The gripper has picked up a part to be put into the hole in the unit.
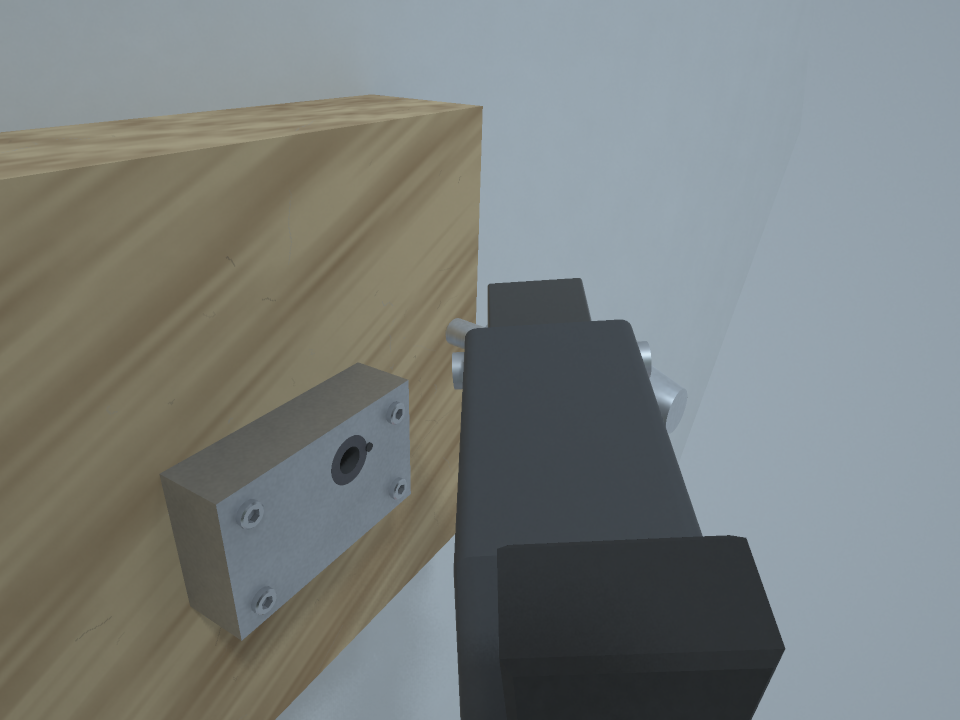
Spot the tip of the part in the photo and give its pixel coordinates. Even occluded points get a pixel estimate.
x=451, y=330
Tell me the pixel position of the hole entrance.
x=349, y=460
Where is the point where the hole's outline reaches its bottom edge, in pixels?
x=344, y=473
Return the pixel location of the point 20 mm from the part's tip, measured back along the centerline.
x=533, y=359
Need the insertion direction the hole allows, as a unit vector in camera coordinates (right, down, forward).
[-0.85, -0.26, 0.46]
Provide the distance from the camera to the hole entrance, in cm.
13.8 cm
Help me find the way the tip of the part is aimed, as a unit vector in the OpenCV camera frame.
[-0.78, -0.30, 0.56]
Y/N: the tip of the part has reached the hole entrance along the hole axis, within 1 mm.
no
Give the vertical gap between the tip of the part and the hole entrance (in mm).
11.0
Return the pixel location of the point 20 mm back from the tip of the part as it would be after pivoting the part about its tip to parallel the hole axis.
x=540, y=356
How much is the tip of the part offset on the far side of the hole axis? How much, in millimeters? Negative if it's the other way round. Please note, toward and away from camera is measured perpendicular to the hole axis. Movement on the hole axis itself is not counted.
1.5
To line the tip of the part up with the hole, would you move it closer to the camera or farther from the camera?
closer
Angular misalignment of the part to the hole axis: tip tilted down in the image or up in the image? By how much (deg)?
4° up
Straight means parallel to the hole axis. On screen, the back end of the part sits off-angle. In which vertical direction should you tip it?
Up
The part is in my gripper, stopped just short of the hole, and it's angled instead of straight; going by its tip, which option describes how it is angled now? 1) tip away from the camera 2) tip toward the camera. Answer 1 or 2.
1
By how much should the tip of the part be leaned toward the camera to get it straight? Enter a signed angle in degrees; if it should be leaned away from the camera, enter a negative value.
6°
